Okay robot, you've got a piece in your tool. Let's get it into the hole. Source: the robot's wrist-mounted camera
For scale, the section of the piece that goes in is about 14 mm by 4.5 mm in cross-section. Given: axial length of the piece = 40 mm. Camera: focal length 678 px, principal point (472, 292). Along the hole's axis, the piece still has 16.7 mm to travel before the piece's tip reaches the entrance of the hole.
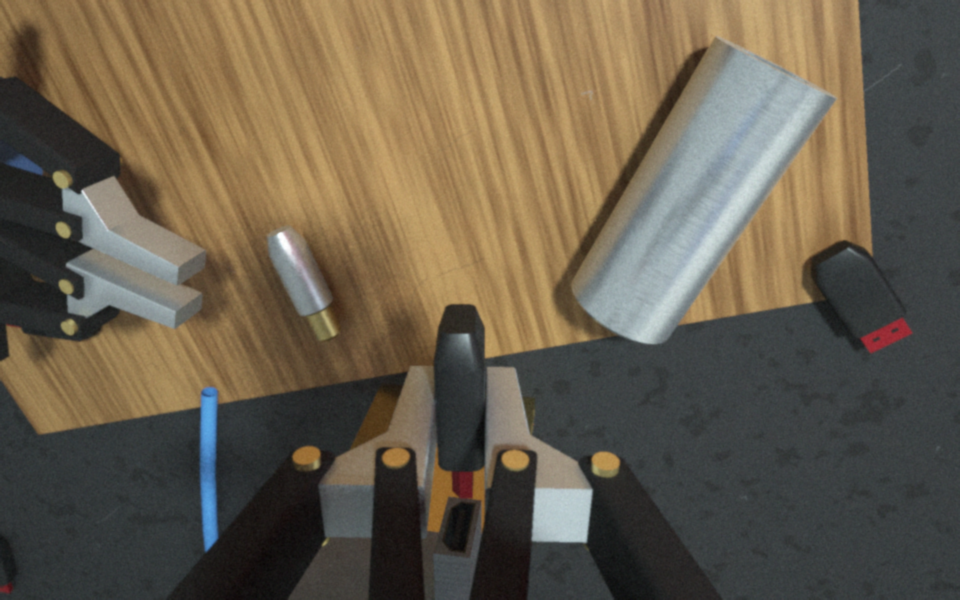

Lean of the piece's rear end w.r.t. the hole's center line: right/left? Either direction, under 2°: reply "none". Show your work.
Leading end at (463, 476)
30 mm back along its center line: (460, 362)
If it were straight, that would be at (462, 362)
The difference has a component of 1.7 px left
At about 4.97 px/mm, that's 1.7 / 4.97 = 0.3 mm
Its rear end leans asin(0.3 / 30) = 1° that way, so its leading end points right
So: none

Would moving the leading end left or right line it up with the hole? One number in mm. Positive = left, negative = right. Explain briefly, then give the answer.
Leading end at (463, 476), hole at (458, 525)
Gap along the axis ≈ 16.7 mm
Pushed straight in, it lands at (463, 530)
Its miss has a component of 5.3 px right
Scale that way ≈ 4.27 px/mm
Offset = 5.3 / 4.27 = 1.2 mm
So: 1.2

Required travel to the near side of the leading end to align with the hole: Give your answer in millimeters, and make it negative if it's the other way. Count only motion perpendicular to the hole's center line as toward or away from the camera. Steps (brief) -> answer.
Leading end at (463, 476), hole at (458, 525)
Gap along the axis ≈ 16.7 mm
Pushed straight in, it lands at (463, 530)
Its miss has a component of 5.3 px to the near side
Scale that way ≈ 3.28 px/mm
Offset = 5.3 / 3.28 = 1.6 mm
So: -1.6

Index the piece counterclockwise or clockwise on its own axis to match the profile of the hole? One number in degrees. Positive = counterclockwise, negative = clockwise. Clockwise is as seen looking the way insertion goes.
-8
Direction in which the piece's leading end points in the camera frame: [0.01, 0.89, 0.46]
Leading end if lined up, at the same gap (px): (457, 471)
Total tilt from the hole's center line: 1°
